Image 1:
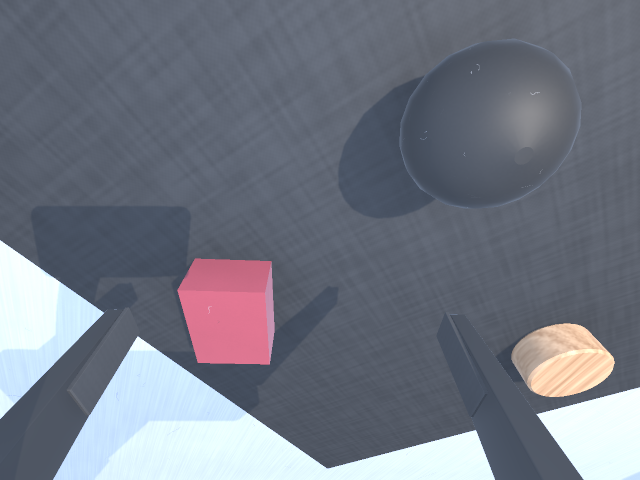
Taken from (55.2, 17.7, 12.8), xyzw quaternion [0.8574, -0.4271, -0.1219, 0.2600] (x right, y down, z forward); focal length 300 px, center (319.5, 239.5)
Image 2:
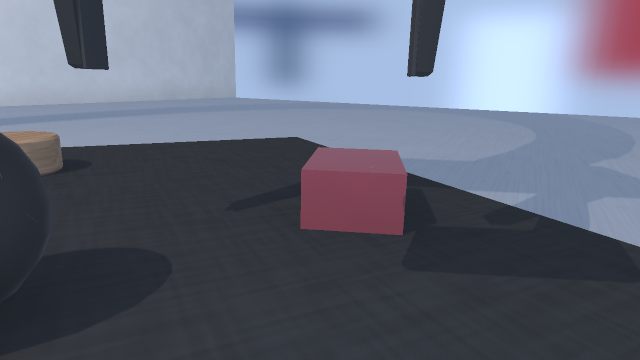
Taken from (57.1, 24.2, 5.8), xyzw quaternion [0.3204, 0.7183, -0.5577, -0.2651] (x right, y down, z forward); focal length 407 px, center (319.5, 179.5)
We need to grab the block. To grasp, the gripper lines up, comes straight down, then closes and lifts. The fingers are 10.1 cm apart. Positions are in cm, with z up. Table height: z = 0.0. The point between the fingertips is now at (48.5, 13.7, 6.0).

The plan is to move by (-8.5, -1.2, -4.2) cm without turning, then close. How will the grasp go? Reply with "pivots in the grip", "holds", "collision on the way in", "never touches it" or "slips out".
holds
